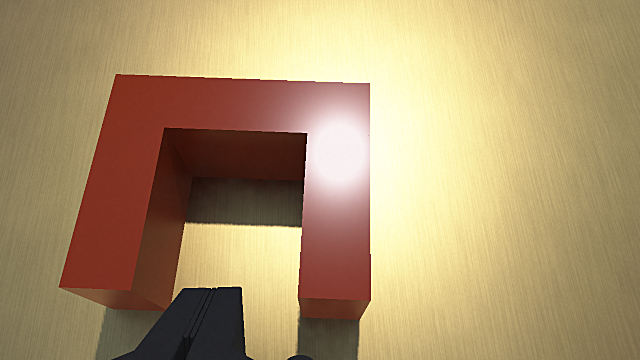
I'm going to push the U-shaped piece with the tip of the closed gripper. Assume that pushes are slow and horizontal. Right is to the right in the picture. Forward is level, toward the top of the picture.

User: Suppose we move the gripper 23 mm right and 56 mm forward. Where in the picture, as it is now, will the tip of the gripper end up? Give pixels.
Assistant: (314, 127)

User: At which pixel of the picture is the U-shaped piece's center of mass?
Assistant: (241, 181)

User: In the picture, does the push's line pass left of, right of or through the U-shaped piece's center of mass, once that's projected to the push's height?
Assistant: Right of it

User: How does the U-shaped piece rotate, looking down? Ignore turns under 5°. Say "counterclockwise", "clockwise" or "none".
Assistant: counterclockwise

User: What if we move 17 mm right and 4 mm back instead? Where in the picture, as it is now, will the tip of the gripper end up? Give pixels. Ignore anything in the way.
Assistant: (287, 353)
